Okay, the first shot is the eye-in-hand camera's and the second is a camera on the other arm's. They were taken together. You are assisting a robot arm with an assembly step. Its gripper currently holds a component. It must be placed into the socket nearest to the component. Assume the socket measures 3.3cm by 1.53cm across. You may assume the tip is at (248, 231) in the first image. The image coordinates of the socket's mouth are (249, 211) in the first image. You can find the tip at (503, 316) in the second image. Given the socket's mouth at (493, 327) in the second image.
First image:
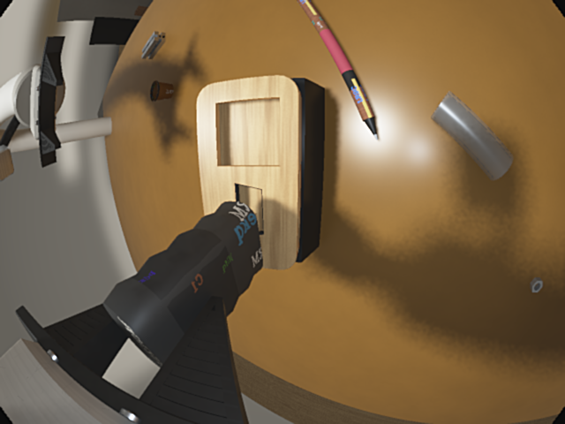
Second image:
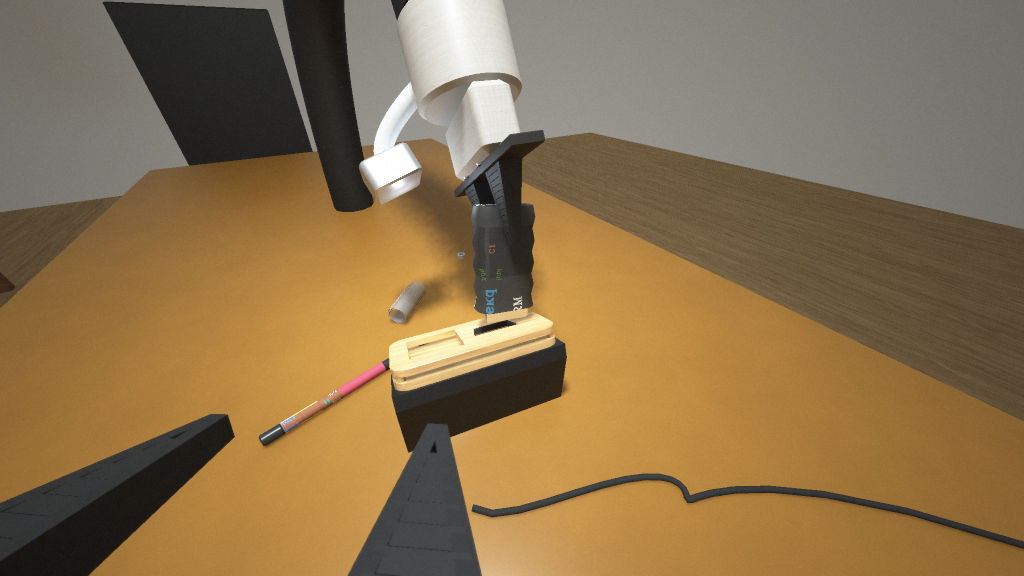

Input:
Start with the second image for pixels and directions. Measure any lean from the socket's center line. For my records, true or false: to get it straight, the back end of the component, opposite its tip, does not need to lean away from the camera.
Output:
False

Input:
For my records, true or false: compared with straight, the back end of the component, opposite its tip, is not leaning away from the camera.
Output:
True

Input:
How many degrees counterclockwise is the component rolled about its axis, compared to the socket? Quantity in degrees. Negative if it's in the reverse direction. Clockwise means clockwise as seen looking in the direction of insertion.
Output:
2

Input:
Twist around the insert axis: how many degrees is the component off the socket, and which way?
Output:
2°, counterclockwise

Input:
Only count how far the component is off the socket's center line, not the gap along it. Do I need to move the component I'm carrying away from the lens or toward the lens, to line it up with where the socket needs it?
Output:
I need to move it toward the lens.

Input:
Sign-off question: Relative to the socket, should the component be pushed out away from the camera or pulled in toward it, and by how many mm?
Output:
In toward the camera, 3.2 mm

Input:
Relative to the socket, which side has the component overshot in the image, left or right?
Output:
Right

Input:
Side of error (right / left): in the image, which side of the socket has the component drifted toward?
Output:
Right

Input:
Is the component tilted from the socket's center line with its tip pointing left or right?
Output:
left

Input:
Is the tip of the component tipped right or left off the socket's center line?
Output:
left
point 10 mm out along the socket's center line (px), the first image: (243, 218)
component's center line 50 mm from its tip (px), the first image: (194, 288)
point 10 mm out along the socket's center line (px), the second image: (491, 314)
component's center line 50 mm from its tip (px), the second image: (503, 252)
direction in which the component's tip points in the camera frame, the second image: [0.00, 0.95, 0.30]
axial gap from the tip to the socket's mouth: 6.0 mm
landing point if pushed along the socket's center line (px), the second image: (505, 323)
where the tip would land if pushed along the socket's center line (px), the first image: (251, 227)

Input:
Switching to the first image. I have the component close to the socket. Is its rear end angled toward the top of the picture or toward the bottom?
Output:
Bottom

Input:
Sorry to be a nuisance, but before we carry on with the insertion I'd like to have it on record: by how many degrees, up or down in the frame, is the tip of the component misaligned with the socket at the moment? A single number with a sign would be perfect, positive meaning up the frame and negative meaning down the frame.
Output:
+6°
